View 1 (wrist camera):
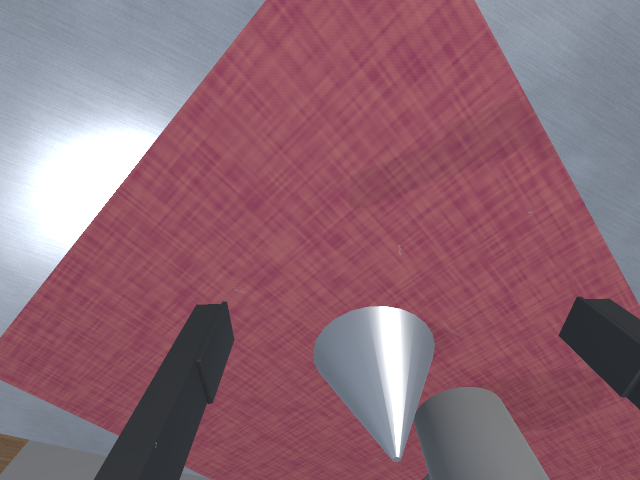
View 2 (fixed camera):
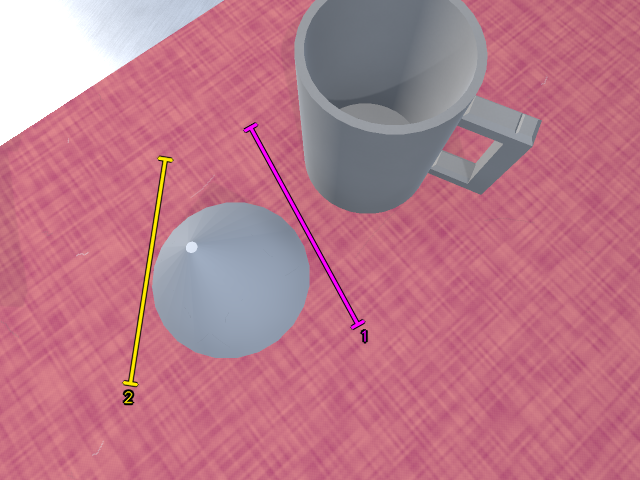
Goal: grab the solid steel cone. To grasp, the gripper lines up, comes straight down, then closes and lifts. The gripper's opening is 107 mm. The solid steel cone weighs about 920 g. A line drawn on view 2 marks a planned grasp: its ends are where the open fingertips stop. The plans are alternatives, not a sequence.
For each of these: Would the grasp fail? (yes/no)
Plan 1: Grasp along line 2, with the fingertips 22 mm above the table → yes
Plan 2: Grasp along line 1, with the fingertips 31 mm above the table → yes
